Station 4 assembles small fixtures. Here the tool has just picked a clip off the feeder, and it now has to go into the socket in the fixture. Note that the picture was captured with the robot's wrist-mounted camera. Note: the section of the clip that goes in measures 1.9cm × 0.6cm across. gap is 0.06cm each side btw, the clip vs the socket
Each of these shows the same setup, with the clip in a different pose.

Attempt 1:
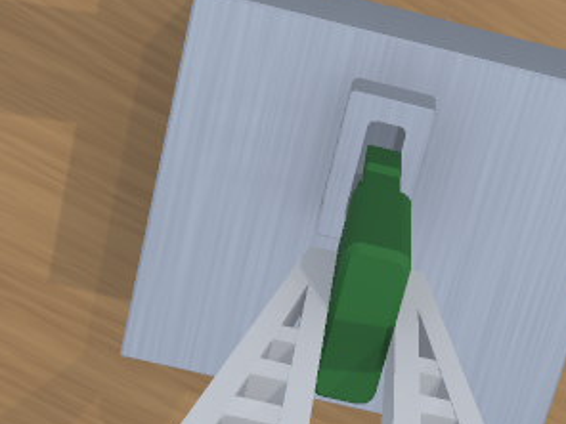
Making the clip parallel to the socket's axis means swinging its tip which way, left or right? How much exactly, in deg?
0°
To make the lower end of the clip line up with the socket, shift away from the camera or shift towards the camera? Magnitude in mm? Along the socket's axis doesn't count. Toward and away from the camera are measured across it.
0 mm
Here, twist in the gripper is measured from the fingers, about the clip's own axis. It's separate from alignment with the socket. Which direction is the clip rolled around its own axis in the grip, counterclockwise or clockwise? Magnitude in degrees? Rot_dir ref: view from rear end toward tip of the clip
0°
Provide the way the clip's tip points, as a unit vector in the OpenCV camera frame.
[0.00, -0.23, 0.97]

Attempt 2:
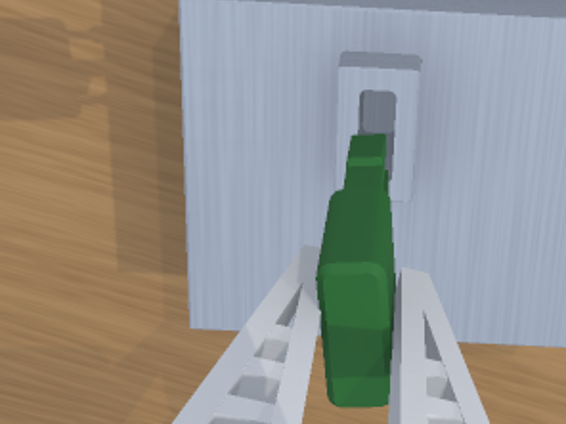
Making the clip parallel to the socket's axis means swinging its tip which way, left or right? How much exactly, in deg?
0°
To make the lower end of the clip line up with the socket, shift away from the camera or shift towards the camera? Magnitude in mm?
3 mm away
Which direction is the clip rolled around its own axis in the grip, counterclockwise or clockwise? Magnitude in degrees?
17° counterclockwise
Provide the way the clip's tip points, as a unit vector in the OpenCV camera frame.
[0.01, -0.34, 0.94]

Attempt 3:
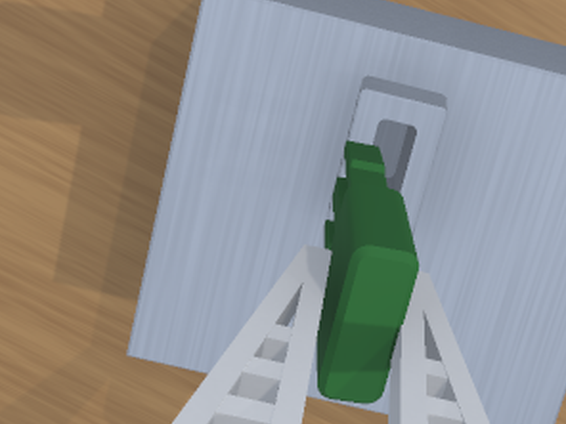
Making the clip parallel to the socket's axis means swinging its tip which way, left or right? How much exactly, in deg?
7° right
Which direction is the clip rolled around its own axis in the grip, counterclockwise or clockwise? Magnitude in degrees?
0°
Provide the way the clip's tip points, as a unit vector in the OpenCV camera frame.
[-0.12, -0.26, 0.96]

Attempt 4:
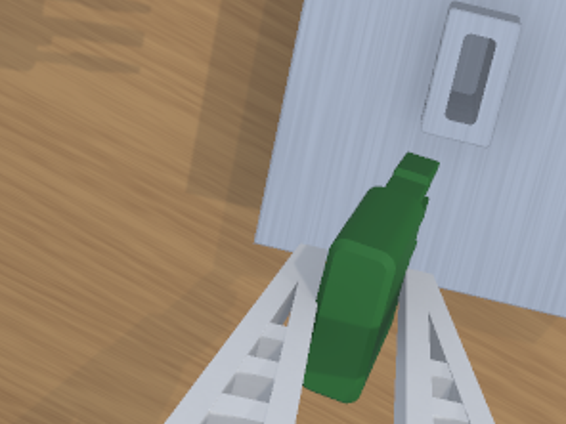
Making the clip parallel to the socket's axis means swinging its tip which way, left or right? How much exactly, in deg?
9° left
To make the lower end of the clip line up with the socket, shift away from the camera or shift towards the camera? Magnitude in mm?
10 mm towards
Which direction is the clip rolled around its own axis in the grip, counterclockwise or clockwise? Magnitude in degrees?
0°
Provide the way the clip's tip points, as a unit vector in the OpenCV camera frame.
[0.21, -0.20, 0.96]

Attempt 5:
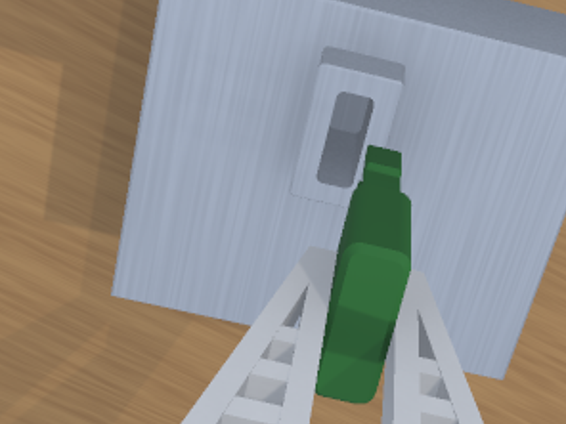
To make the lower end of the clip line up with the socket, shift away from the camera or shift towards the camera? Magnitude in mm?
1 mm towards
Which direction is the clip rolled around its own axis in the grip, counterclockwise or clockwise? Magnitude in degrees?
0°
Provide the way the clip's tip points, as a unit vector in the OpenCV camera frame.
[0.00, -0.23, 0.97]

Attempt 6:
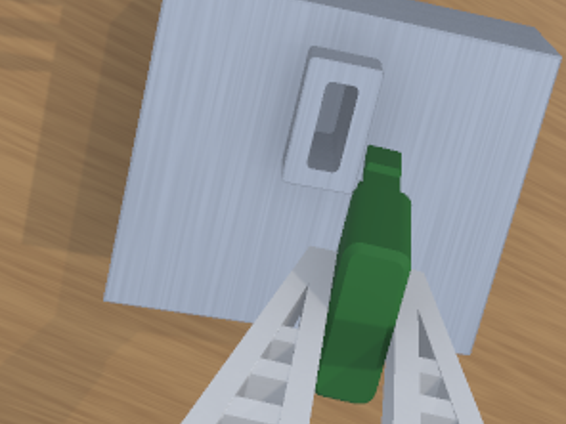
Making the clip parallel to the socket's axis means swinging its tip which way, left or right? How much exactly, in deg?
7° left
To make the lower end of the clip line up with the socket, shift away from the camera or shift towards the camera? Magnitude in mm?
2 mm away
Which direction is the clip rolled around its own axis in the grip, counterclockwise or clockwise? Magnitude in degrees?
0°
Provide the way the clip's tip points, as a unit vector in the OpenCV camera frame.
[0.00, -0.23, 0.97]

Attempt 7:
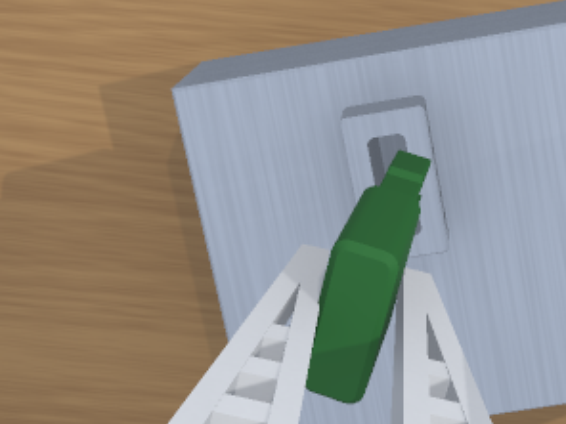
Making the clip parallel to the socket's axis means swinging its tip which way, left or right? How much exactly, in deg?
9° left
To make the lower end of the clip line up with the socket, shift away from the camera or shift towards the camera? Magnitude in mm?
2 mm away
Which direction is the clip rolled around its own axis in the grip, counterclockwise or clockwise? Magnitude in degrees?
0°
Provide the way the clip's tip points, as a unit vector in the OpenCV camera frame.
[0.16, -0.20, 0.97]

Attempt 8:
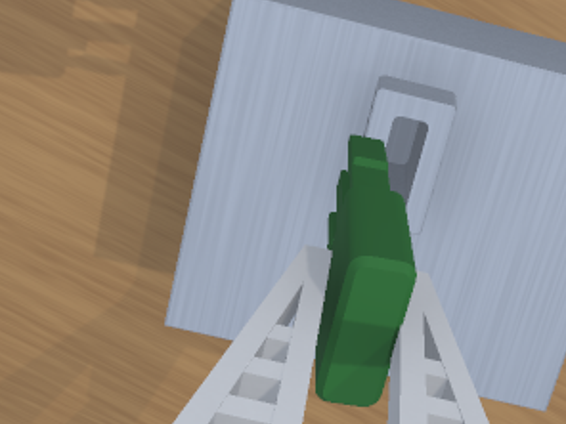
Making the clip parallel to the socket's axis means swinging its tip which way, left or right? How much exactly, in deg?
6° right
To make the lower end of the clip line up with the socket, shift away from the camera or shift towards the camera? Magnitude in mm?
6 mm away
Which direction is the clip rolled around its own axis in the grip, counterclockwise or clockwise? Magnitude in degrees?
0°
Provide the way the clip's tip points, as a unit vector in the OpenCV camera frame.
[-0.09, -0.32, 0.94]
